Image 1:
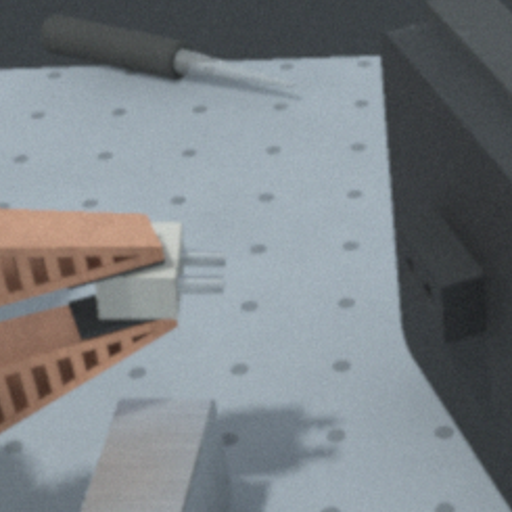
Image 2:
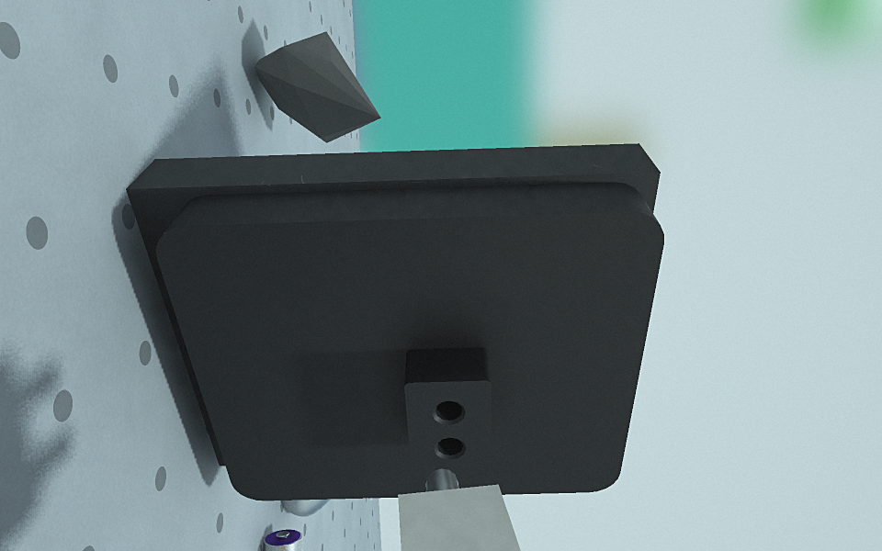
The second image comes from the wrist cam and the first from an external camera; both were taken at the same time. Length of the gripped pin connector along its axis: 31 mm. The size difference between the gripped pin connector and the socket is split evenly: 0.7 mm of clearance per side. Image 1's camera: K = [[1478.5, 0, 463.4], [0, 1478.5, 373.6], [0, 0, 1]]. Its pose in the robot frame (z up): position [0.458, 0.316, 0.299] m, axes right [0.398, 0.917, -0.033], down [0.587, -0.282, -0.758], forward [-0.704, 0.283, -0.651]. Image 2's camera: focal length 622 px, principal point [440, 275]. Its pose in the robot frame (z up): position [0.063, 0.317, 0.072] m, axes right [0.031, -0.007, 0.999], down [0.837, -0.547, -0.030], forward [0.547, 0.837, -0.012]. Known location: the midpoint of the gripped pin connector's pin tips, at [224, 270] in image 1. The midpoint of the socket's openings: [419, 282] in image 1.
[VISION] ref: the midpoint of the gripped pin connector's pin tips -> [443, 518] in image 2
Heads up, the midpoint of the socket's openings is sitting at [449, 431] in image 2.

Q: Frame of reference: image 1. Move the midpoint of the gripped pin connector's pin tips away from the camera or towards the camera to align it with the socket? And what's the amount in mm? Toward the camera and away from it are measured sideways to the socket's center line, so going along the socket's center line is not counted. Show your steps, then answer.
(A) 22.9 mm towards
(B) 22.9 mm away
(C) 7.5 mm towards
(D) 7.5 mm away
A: Image 1: leading end at [224, 270], socket at [419, 282]
Image 2: leading end at [443, 518], socket at [449, 431]
Let g be the gap along the axis, d the offset away from image 1's camera, and s the offset downward in image 1
s ≈ -16.4 mm
In image 1 it looks 48.0 mm out along the axis: 0.96 g + 0.27 d + 0.01 s = 48.0
In image 2 it looks 12.7 mm out along the axis: 0.73 g - 0.54 d + 0.42 s = 12.7
Solving: g = 43.7 mm, d = 22.9 mm
=> A
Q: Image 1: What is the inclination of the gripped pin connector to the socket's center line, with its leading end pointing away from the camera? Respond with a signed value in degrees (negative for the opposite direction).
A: -12
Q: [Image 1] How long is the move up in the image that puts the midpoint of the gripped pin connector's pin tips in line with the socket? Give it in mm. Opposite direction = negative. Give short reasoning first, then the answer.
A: Leading end at [224, 270], socket at [419, 282]
Gap along the axis ≈ 43.4 mm
Pushed straight in, it lands at [379, 228]
Its miss has a component of 62.7 px up in the image
Scale that way ≈ 3.83 px/mm
Offset = 62.7 / 3.83 = 16.4 mm
=> -16.4
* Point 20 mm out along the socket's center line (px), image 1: [345, 303]
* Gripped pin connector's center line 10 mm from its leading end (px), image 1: [185, 270]
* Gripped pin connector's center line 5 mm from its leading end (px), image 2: [447, 539]
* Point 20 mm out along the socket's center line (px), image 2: [451, 504]
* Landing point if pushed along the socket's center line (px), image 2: [441, 337]
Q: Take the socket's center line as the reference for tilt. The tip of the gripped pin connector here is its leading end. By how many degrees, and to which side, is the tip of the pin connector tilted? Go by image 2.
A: 6° to the left
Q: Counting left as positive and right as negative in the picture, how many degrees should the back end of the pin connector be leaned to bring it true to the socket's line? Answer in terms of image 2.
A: 6°
